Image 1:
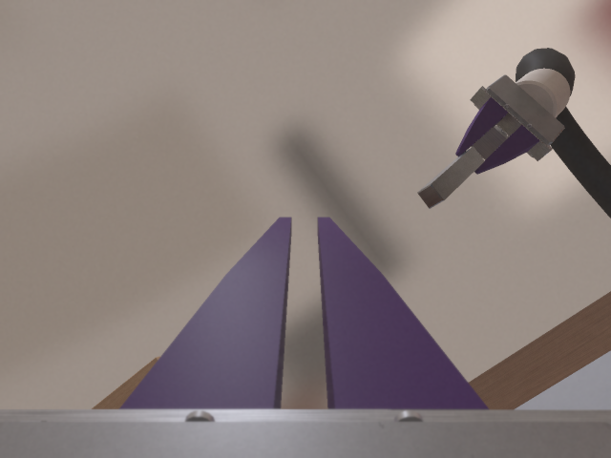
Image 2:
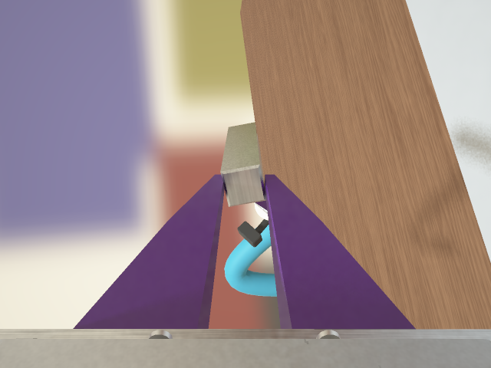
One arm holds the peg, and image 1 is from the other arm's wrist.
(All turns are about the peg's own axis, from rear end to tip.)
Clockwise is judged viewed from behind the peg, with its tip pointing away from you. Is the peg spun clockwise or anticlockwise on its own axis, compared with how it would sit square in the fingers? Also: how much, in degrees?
11° anticlockwise

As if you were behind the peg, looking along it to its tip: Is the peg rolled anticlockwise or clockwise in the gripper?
anticlockwise

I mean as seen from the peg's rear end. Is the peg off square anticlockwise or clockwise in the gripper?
anticlockwise

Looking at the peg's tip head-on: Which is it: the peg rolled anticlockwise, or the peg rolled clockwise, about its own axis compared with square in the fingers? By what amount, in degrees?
11° clockwise
